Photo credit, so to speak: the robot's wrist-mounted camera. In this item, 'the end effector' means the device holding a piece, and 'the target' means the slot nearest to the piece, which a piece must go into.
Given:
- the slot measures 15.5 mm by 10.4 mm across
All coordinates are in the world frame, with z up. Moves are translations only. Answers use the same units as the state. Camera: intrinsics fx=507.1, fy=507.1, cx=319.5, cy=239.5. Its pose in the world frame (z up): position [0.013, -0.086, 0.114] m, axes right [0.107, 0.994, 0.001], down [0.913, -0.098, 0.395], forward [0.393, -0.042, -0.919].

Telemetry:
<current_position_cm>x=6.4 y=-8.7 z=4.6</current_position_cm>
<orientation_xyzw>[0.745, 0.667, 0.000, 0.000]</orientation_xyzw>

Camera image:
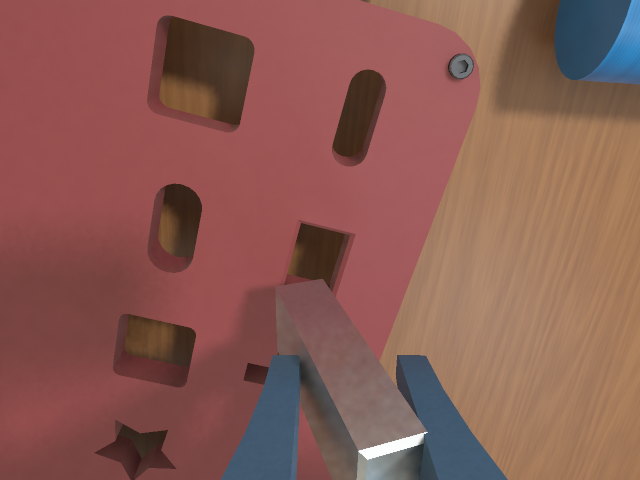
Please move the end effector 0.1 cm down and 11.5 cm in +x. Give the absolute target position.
x=17.9 y=-8.7 z=4.5
